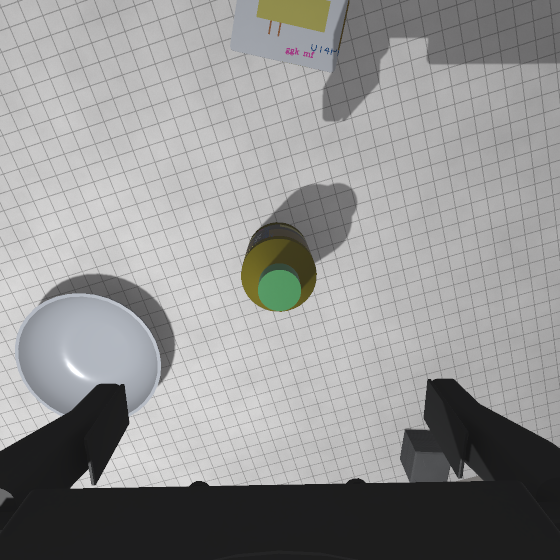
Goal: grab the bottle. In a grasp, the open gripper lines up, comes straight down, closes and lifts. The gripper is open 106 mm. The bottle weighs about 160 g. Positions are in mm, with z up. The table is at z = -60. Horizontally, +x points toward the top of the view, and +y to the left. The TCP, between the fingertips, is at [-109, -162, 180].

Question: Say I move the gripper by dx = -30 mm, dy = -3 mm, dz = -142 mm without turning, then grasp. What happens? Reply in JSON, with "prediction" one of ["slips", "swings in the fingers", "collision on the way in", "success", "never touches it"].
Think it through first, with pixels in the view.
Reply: Open fingertips: [204, 326] and [354, 324]
Their height above the table: 98 mm
Way in: clear.
Between the pads: nothing. They close 9 mm to the side of it.
Answer: {"prediction": "never touches it"}
